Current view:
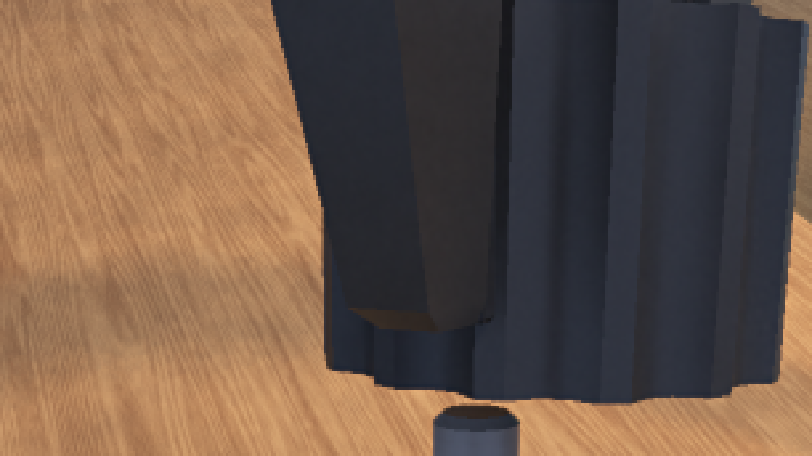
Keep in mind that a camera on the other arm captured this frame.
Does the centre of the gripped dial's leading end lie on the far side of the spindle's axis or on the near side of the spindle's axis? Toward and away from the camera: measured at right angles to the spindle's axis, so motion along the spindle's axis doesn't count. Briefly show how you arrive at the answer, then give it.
Leading end at (548, 357), spindle at (476, 411)
Gap along the axis ≈ 3.0 mm
Pushed straight on, it lands at (547, 404)
Its miss has a component of 8.2 px to the far side
Scale that way ≈ 3.4 px/mm
Offset = 8.2 / 3.4 = 2.4 mm
Answer: Far side
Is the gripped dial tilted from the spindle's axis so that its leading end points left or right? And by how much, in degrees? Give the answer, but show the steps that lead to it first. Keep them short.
Leading end at (548, 357)
10 mm back along its center line: (554, 195)
If it were straight, that would be at (552, 195)
The difference has a component of 2.0 px right
At about 16.48 px/mm, that's 2.0 / 16.48 = 0.1 mm
Its back end leans asin(0.1 / 10) = 1° that way, so its leading end points left
Answer: 1° left
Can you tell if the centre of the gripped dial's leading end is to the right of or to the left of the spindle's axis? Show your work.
Leading end at (548, 357), spindle at (476, 411)
Gap along the axis ≈ 3.0 mm
Pushed straight on, it lands at (547, 404)
Its miss has a component of 71.0 px right
Scale that way ≈ 16.0 px/mm
Offset = 71.0 / 16.0 = 4.4 mm
Answer: Right
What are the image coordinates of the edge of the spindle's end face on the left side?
(442, 410)
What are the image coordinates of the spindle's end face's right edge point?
(509, 411)
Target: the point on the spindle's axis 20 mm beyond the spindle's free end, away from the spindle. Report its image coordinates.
(478, 69)
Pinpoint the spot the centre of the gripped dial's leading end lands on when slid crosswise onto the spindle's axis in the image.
(476, 363)
